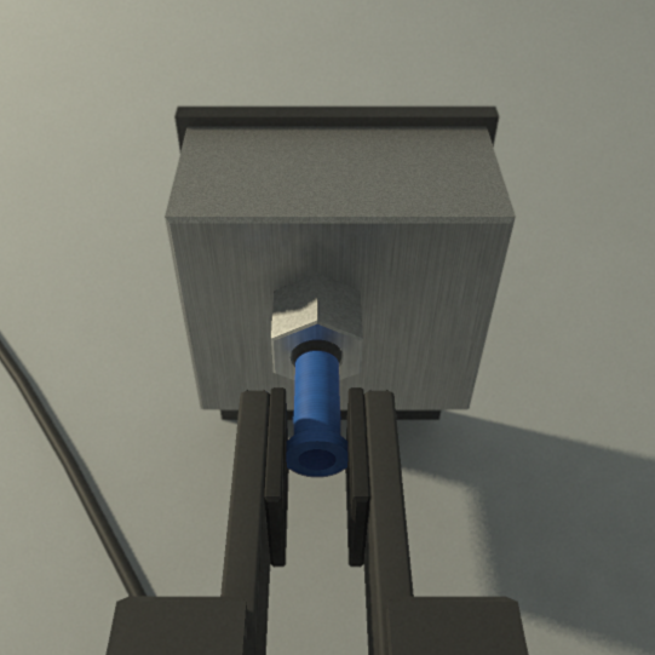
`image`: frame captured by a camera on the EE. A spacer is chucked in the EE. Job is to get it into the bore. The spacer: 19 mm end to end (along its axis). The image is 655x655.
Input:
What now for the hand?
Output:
It's lined up and straight, so guide it straight in.
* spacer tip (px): (317, 365)
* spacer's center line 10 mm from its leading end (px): (317, 413)
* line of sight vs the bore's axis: 50 deg
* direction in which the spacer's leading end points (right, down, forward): [0.00, -0.69, 0.73]
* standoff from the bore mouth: 1.5 mm
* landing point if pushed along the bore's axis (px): (317, 358)
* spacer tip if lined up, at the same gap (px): (317, 364)
